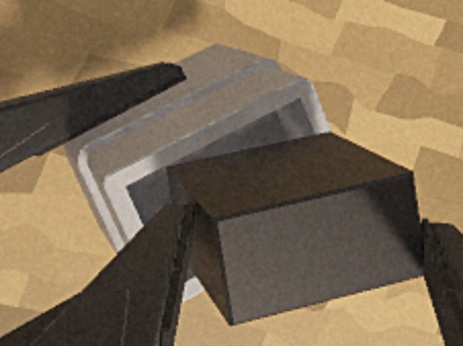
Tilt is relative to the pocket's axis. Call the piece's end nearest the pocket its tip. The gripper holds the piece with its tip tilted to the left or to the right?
The tip is tilted to the right.
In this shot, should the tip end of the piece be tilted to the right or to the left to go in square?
It should be tilted to the left.
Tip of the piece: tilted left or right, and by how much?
Right by 2.6°
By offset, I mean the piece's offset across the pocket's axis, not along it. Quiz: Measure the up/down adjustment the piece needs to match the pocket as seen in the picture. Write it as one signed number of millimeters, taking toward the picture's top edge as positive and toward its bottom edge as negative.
-1 mm
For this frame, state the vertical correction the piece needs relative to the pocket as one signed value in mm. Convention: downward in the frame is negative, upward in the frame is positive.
-1 mm
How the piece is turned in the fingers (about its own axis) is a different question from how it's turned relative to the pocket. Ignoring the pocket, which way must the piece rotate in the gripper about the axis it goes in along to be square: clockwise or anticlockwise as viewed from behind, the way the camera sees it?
clockwise
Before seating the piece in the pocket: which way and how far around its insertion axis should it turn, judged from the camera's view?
counterclockwise 14.4°
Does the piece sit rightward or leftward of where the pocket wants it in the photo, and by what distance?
Rightward, 2 mm
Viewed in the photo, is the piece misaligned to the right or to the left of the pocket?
Right
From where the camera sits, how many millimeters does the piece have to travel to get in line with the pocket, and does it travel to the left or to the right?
2 mm, to the left
